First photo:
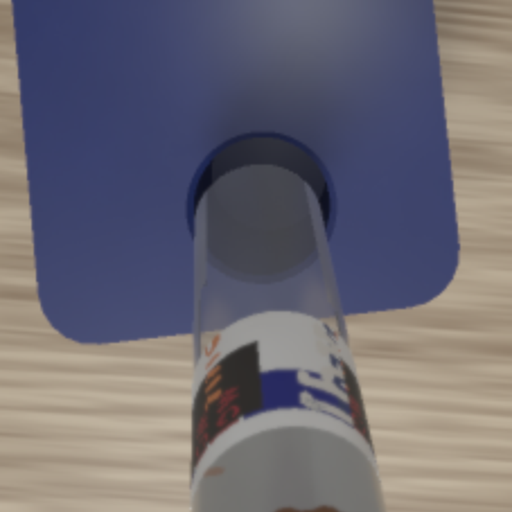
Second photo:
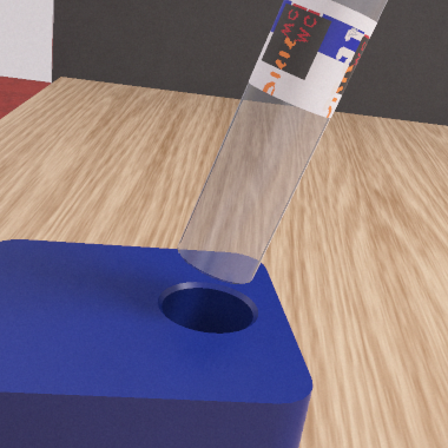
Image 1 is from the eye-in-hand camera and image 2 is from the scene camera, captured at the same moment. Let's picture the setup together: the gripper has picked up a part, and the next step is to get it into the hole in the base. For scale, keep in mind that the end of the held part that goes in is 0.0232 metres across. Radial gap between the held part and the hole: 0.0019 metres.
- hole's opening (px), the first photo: (261, 207)
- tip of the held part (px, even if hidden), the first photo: (258, 220)
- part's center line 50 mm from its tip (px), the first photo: (275, 385)
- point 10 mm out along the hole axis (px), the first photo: (259, 217)
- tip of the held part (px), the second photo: (213, 265)
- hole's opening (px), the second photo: (208, 306)
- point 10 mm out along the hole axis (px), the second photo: (212, 275)
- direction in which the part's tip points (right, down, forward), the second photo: [-0.37, 0.86, 0.34]
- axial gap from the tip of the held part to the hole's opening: 13.5 mm
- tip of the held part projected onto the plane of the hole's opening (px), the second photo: (207, 306)
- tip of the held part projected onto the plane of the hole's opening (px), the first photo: (261, 206)

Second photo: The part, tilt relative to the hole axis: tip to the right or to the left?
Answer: left

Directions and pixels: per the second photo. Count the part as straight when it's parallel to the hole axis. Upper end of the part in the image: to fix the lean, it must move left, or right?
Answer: left

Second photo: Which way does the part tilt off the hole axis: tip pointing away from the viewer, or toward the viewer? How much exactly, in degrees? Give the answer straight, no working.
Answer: toward, 7 degrees

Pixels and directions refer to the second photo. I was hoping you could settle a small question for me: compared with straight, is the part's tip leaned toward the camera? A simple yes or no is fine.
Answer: Yes

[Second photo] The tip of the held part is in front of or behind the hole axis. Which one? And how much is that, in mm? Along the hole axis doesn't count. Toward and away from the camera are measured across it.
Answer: in front, 0.2 mm
